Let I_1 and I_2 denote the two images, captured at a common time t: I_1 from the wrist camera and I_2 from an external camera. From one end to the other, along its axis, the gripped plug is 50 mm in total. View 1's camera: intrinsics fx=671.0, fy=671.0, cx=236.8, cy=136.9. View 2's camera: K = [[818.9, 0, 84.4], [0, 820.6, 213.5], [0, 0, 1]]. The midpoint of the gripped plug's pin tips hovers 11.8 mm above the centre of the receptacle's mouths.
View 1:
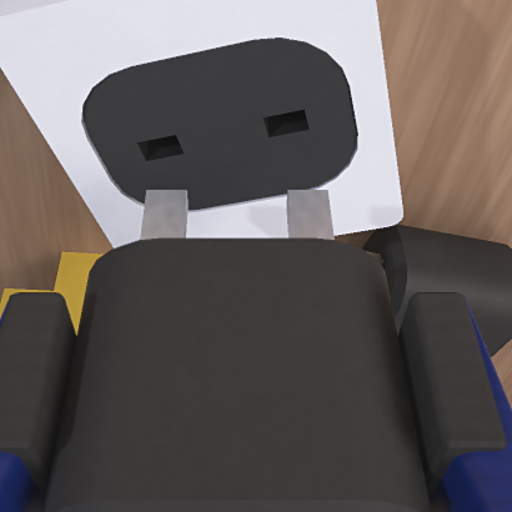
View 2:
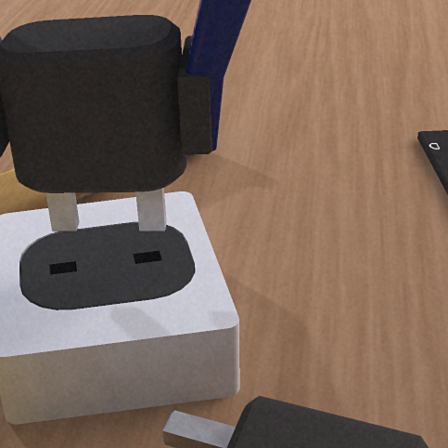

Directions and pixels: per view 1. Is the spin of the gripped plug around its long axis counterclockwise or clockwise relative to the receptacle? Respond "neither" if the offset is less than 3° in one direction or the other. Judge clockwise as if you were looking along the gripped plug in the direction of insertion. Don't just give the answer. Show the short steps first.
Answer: Across its tip, its midline runs from (147, 195) to (326, 195)
Matched to the receptacle, that would run from (152, 210) to (325, 180)
So it's rolled about 14° clockwise
Answer: clockwise
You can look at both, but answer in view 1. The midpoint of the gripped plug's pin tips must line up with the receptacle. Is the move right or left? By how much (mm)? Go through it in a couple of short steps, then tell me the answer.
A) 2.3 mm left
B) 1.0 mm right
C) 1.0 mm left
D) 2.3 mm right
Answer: Tip at (237, 195), receptacle at (222, 136)
Gap along the axis ≈ 11.8 mm
Pushed straight in, it lands at (236, 144)
Its miss has a component of 13.6 px right
Scale that way ≈ 5.88 px/mm
Offset = 13.6 / 5.88 = 2.3 mm
Answer: A
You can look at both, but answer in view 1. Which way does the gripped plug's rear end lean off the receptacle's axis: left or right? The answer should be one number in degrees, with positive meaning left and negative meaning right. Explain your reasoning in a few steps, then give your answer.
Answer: Tip at (237, 195)
30 mm back along its center line: (237, 375)
If it were straight, that would be at (240, 374)
The difference has a component of 3.5 px left
At about 7.93 px/mm, that's 3.5 / 7.93 = 0.4 mm
Its rear end leans asin(0.4 / 30) = 1° that way, so its tip points right
Answer: +1
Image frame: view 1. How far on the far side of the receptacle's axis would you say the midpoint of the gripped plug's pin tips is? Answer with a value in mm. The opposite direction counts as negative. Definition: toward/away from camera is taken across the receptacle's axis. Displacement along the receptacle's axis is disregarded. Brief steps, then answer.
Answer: View 1: tip at (237, 195), receptacle at (222, 136)
View 2: tip at (109, 228), receptacle at (105, 262)
Let g be the gap along the axis, d the offset away from view 1's camera, and s the offset to the right in view 1
s ≈ 2.3 mm
In view 1 it looks 9.5 mm out along the axis: 0.69 g + 0.73 d - 0.01 s = 9.5
In view 2 it looks 8.3 mm out along the axis: 0.82 g - 0.56 d - 0.12 s = 8.3
Solving: g = 11.8 mm, d = 1.9 mm
Answer: +1.9
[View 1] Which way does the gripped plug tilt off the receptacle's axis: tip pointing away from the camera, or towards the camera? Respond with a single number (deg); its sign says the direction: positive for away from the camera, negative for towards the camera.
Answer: 0
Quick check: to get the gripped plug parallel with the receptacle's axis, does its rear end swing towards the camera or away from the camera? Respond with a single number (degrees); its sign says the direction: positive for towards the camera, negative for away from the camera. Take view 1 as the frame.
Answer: 0
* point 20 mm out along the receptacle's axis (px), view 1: (222, 229)
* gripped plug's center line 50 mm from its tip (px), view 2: (86, 34)
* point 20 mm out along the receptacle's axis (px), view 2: (98, 195)
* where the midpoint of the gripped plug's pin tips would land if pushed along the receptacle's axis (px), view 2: (113, 267)
